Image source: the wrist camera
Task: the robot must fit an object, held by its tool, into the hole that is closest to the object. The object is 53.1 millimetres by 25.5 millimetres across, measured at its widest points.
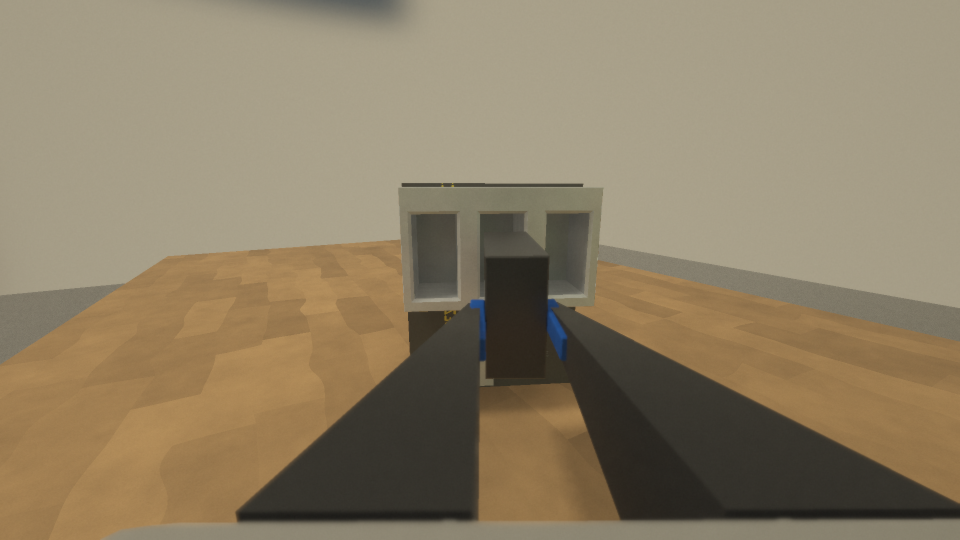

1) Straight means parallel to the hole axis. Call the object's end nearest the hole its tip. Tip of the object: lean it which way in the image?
Left

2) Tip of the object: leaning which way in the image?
Right

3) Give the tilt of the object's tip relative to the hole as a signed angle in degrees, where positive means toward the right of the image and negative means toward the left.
+6°

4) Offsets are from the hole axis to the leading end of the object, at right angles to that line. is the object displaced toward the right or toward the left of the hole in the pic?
toward the left

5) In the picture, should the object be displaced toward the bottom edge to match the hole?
No

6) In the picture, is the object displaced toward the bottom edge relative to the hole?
Yes

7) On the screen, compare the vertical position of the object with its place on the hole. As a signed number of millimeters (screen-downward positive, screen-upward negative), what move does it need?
-6.8 mm
